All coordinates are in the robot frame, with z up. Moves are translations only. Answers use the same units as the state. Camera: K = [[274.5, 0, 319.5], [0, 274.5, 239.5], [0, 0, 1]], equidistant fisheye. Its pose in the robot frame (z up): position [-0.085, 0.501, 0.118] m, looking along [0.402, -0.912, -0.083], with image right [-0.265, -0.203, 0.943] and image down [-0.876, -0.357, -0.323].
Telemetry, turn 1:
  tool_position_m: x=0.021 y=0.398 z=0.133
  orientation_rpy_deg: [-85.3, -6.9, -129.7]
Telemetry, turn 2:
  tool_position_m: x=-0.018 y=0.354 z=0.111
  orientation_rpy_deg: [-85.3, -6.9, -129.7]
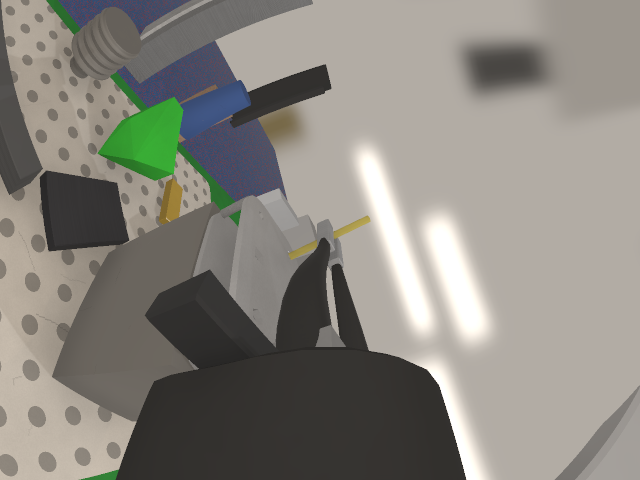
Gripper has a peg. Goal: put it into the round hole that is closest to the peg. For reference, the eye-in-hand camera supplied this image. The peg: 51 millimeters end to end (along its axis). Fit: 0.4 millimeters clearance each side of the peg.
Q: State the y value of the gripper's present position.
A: 0.354

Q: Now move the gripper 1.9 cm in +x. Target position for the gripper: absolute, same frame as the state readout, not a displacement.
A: x=0.001 y=0.354 z=0.111

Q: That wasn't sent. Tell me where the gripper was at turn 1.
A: x=0.021 y=0.398 z=0.133
